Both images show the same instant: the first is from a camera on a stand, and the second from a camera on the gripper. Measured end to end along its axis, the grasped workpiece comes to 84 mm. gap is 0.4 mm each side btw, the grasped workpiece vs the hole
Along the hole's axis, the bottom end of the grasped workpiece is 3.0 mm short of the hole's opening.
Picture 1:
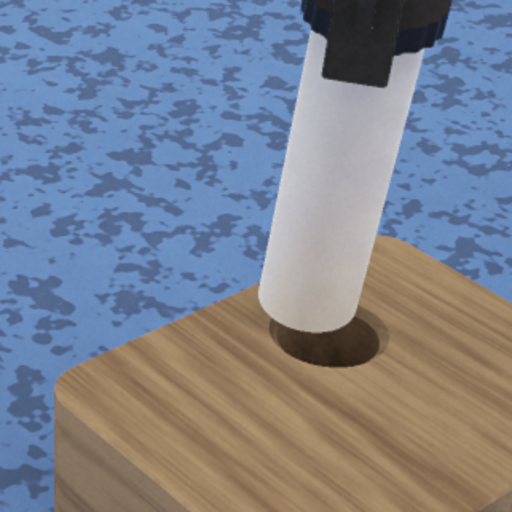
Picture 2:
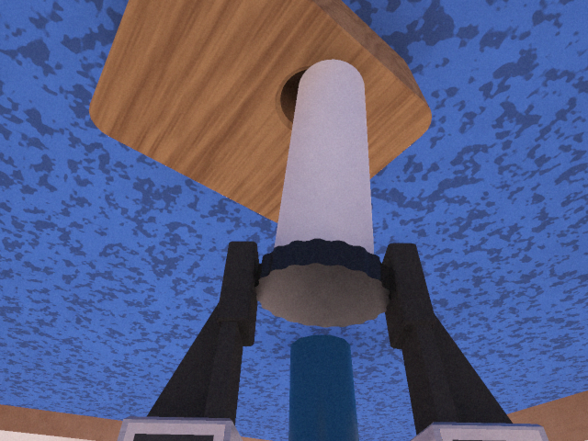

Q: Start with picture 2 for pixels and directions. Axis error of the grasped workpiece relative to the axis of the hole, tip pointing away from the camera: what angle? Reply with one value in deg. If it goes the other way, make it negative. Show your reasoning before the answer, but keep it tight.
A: If it were straight, the grasped workpiece would be seen about 27° from end-on
It's seen about 31° from end-on
Its tail end leans 31 - 27 = 4° away from the camera, so its tip points towards the camera
Answer: -4

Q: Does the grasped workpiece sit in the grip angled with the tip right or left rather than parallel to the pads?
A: right

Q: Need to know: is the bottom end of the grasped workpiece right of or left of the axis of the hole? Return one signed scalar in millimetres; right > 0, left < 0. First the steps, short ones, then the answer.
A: Tip at x=331, y=90, hole at x=312, y=103
Gap along the axis ≈ 3.0 mm
Pushed straight in, it lands at x=330, y=86
Its miss has a component of 20.0 px right
Scale that way ≈ 2.66 px/mm
Offset = 20.0 / 2.66 = 7.5 mm
Answer: 7.5

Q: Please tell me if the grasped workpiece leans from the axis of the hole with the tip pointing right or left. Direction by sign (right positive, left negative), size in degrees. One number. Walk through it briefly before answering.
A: Tip at x=331, y=90
50 mm back along its center line: x=326, y=188
If it were straight, that would be at x=344, y=177
The difference has a component of 19.0 px left
At about 3.67 px/mm, that's 19.0 / 3.67 = 5.2 mm
Its tail end leans asin(5.2 / 50) = 6° that way, so its tip points right
Answer: 6

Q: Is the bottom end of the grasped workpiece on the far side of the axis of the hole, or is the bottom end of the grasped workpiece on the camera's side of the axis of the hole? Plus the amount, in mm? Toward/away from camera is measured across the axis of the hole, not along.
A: 5.5 mm to the camera's side

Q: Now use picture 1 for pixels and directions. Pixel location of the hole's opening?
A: x=328, y=331

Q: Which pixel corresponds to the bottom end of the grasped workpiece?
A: x=306, y=302

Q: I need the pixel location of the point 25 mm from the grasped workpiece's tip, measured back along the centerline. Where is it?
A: x=325, y=221

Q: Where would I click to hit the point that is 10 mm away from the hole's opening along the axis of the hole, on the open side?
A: x=333, y=297

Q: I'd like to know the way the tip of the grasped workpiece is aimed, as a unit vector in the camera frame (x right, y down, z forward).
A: [-0.05, 0.72, 0.69]

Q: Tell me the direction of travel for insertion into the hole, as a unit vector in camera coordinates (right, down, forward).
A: [0.00, 0.79, 0.61]

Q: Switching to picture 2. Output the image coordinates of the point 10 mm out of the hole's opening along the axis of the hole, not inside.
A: x=313, y=116

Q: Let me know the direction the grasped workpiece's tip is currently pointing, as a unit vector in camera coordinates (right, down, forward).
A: [0.09, -0.78, 0.61]

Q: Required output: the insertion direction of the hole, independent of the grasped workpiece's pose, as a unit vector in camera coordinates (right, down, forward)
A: [0.00, -0.73, 0.68]

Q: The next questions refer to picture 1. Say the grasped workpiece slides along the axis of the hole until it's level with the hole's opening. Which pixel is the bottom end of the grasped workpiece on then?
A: x=305, y=312
